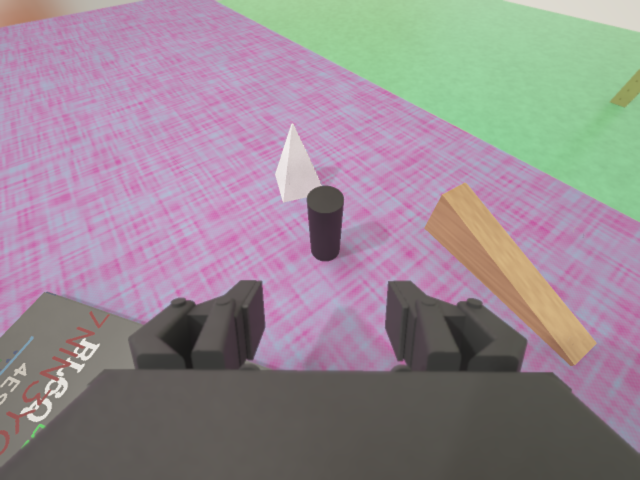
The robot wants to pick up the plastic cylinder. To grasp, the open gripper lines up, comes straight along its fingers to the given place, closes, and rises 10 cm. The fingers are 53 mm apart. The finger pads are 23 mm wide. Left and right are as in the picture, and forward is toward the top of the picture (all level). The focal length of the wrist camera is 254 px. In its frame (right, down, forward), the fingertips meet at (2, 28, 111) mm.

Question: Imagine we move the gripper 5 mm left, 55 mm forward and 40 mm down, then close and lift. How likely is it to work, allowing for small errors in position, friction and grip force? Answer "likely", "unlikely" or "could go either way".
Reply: could go either way

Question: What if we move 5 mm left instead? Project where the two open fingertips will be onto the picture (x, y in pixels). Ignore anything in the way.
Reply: (253, 304) and (375, 304)

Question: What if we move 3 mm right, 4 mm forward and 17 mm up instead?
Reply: (263, 279) and (400, 279)

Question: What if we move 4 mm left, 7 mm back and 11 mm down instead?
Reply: (257, 327) and (374, 327)

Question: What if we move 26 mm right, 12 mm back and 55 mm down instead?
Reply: (323, 357) and (414, 357)

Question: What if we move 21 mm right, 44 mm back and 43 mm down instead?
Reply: (313, 426) and (425, 427)

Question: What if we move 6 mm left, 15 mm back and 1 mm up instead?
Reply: (245, 339) and (377, 340)

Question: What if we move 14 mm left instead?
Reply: (232, 305) and (354, 305)

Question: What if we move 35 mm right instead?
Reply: (343, 303) and (466, 304)
